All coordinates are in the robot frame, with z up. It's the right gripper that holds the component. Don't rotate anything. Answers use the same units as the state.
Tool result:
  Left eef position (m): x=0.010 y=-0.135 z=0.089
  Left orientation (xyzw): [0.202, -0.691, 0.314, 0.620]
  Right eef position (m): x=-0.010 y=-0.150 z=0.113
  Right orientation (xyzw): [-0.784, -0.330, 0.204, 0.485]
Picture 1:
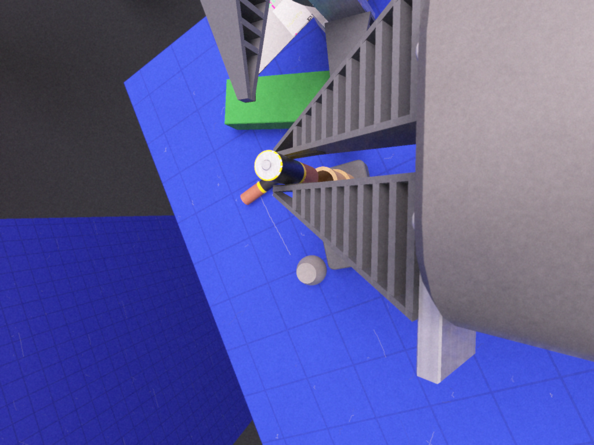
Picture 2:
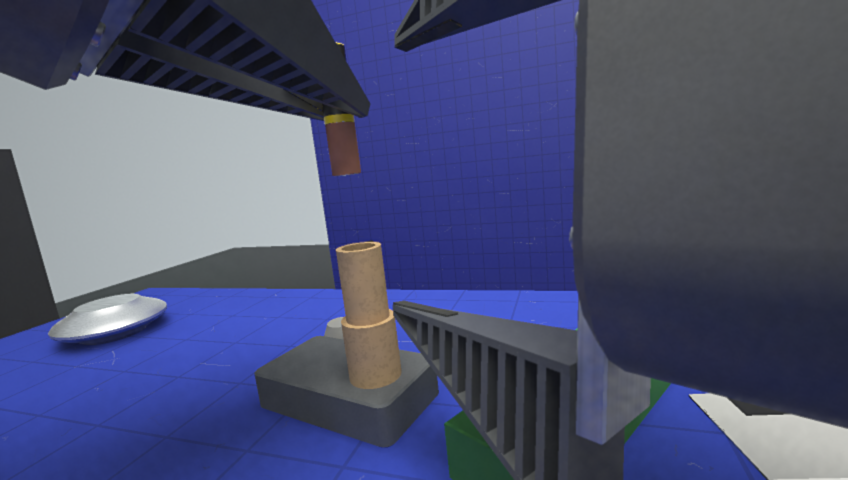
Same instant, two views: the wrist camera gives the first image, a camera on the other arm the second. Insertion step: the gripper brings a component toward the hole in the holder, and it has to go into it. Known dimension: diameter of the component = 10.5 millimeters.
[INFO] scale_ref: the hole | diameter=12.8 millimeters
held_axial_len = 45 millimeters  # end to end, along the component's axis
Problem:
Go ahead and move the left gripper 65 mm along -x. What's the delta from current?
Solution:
x=-0.065 y=0.000 z=0.000
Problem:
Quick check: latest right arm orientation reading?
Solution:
[-0.784, -0.330, 0.204, 0.485]
